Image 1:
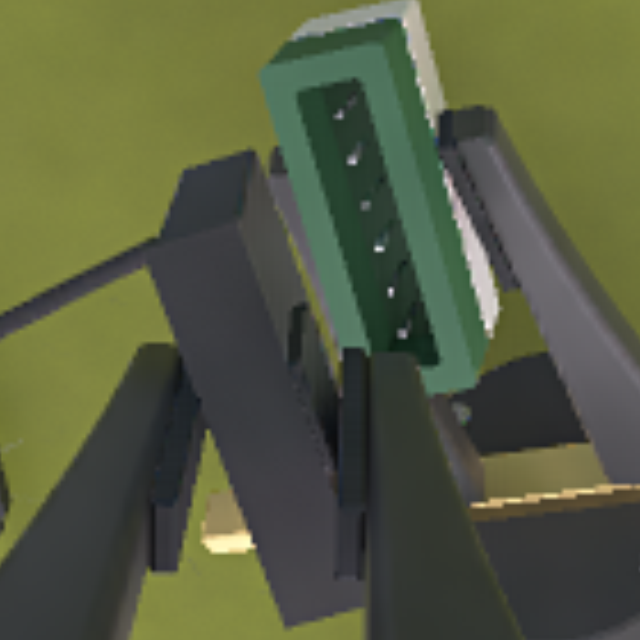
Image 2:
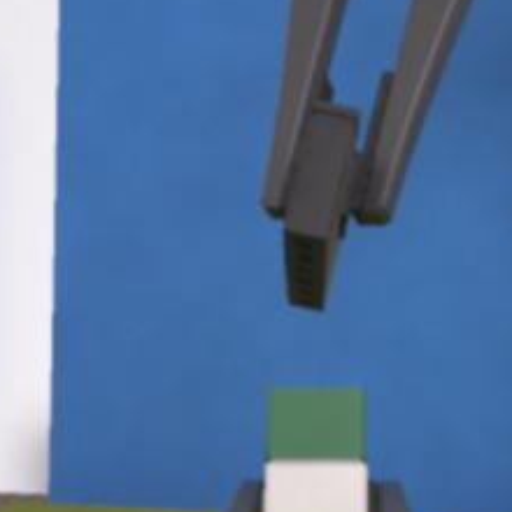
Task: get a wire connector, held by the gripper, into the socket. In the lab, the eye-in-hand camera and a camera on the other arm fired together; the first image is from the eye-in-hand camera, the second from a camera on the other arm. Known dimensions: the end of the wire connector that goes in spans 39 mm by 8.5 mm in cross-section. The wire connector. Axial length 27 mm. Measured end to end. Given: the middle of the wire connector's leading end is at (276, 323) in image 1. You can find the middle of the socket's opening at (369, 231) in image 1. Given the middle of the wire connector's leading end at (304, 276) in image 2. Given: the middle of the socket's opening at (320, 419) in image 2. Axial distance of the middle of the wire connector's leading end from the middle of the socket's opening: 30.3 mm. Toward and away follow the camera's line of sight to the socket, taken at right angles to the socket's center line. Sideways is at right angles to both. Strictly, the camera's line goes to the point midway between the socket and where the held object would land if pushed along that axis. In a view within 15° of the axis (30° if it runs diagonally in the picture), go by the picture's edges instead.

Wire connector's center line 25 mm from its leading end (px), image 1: (263, 423)
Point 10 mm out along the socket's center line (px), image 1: (352, 262)
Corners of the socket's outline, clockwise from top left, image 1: (293, 91), (360, 76), (442, 365), (377, 375)
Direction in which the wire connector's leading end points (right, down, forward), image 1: [0.01, -0.30, 0.95]
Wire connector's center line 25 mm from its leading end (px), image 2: (332, 168)
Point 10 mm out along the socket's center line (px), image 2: (320, 369)
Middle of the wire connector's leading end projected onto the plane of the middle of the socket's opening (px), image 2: (302, 421)
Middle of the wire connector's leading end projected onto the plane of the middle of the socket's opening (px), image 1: (338, 221)

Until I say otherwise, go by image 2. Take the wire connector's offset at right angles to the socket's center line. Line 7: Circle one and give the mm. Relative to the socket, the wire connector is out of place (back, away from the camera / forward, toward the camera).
Back, away from the camera, 2.2 mm

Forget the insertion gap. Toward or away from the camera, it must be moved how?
Toward the camera

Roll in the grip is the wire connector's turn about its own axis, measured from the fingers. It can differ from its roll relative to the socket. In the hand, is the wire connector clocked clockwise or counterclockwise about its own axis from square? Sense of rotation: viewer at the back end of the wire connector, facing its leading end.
Counterclockwise

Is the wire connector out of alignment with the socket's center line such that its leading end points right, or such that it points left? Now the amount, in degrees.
Left, 12 degrees

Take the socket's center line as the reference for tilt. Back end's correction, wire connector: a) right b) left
b

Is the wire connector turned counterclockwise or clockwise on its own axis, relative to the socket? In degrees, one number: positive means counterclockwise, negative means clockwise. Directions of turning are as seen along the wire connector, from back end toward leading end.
2
